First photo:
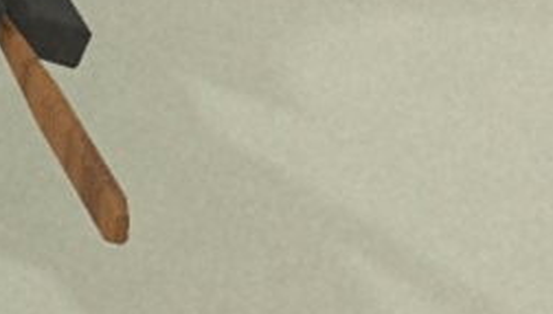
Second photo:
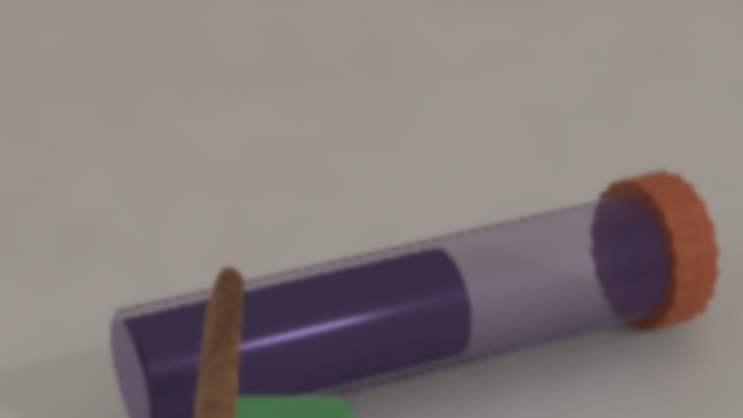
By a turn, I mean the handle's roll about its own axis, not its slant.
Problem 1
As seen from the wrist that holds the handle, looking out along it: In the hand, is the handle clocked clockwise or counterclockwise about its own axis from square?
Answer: Clockwise

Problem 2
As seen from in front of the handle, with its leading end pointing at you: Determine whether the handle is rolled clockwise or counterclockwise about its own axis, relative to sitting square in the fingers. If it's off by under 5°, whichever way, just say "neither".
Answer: Counterclockwise

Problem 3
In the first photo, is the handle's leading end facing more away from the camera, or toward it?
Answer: Toward

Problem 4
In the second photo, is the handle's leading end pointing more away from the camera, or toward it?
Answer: Away
